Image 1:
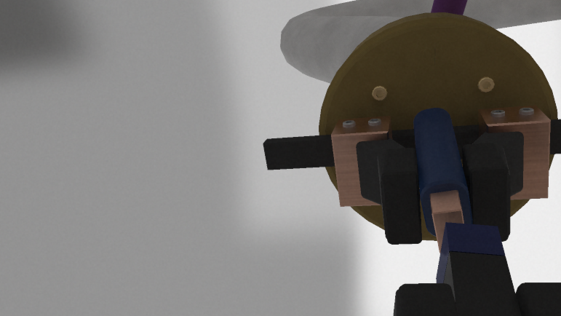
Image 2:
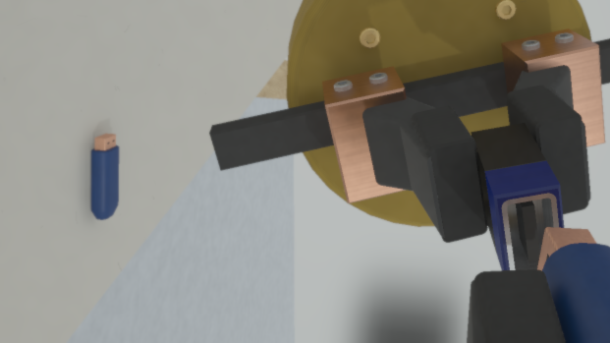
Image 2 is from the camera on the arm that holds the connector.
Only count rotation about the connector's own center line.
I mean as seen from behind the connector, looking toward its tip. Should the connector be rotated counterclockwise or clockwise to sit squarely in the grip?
Counterclockwise

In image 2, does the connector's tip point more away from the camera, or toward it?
Away

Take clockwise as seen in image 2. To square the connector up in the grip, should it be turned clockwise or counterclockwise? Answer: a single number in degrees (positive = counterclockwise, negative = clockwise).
6.3

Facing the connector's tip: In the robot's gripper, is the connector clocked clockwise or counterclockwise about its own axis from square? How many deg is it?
6.3° counterclockwise

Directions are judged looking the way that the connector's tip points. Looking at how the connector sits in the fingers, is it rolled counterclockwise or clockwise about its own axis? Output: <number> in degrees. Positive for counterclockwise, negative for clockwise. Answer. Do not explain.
-6.3
